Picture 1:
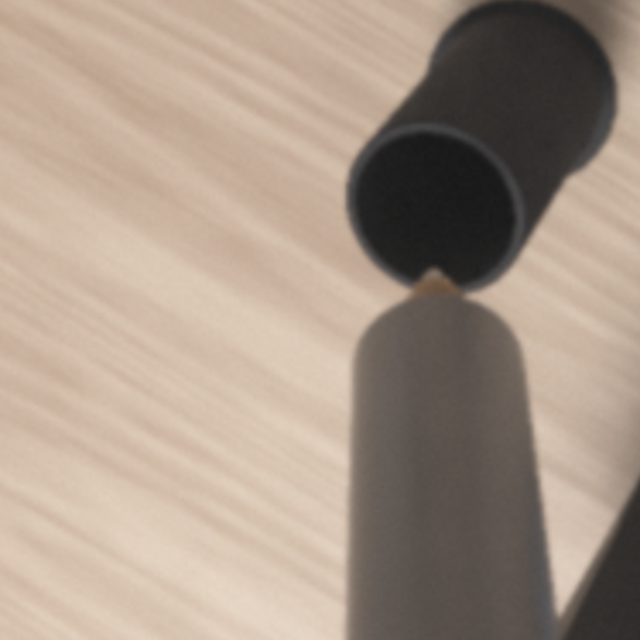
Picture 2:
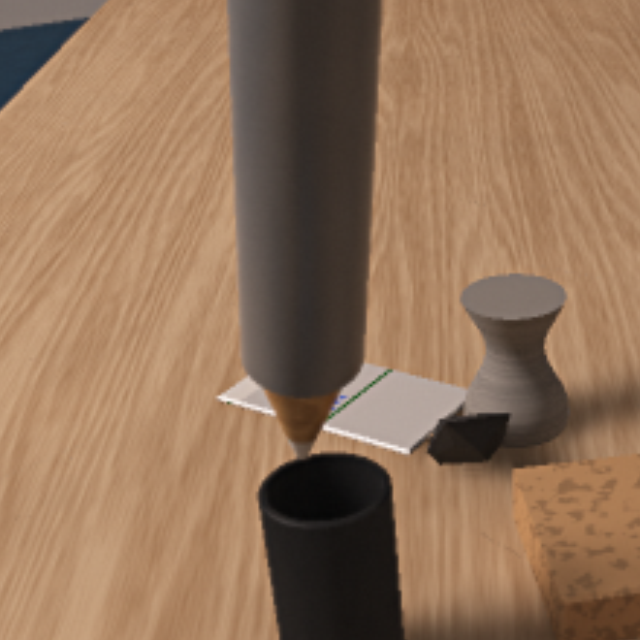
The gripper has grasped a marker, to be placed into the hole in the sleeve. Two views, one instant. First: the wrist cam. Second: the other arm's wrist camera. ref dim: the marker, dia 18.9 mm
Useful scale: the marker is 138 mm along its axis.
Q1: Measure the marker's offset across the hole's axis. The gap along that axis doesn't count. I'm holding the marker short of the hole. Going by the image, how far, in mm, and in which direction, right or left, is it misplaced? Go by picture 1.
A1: 3 mm, right
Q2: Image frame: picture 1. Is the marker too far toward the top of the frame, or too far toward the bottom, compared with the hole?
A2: Too far toward the bottom
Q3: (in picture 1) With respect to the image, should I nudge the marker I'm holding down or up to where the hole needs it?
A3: up
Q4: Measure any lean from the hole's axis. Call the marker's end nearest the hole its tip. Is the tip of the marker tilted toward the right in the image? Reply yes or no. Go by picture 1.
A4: no
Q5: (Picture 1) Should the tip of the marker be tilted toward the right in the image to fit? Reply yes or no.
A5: yes
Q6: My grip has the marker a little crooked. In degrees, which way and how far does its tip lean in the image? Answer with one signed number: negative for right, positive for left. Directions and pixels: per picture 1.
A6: 18°
